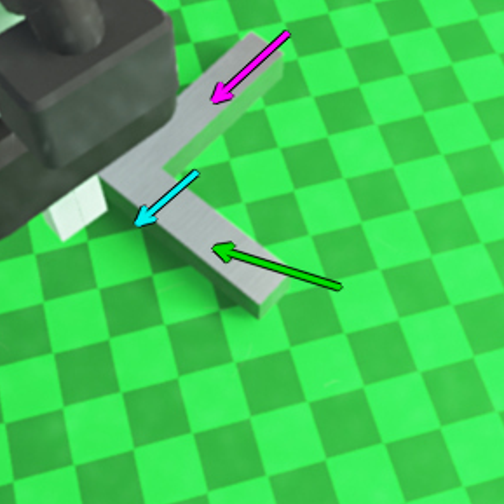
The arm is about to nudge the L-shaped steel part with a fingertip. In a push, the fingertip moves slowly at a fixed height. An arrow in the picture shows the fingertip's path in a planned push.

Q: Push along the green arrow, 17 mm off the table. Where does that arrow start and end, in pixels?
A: From (338, 287) to (216, 248)

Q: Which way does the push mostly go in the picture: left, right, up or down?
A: left

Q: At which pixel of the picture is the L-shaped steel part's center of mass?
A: (199, 170)

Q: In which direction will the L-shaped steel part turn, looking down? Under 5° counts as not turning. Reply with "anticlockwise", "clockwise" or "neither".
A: clockwise
